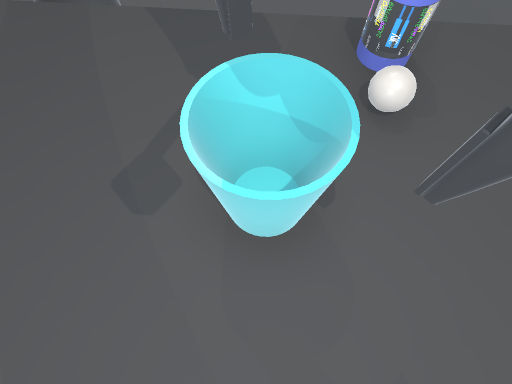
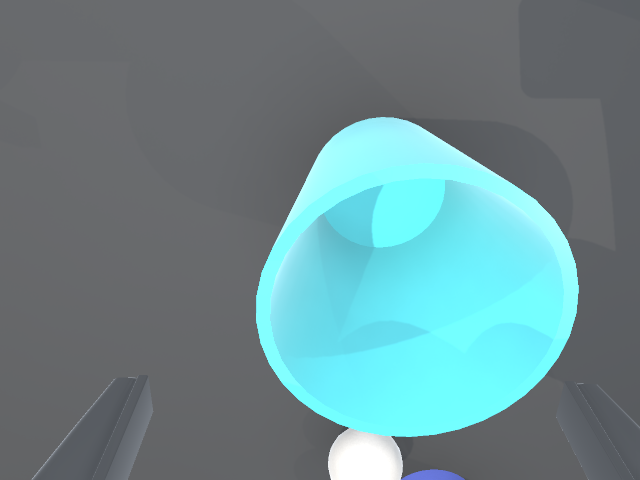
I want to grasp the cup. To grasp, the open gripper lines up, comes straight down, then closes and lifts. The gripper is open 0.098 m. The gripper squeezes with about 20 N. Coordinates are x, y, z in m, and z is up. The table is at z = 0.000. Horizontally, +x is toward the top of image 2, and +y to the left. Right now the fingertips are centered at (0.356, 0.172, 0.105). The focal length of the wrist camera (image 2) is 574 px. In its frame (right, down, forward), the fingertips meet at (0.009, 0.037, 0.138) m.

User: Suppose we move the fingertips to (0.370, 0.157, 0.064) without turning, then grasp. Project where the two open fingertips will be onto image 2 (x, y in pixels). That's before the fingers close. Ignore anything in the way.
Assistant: (233, 262) and (565, 267)

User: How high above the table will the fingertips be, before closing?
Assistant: 0.064 m

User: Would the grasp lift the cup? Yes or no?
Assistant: Yes

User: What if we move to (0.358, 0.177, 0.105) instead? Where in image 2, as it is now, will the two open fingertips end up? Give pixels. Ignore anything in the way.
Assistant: (129, 388) and (538, 394)

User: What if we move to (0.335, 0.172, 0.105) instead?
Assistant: (161, 457) and (544, 462)

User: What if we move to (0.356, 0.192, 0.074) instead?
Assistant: (111, 319) and (450, 323)

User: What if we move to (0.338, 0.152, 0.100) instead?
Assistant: (240, 435) and (613, 440)

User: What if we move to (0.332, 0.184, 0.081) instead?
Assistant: (142, 402) and (473, 407)
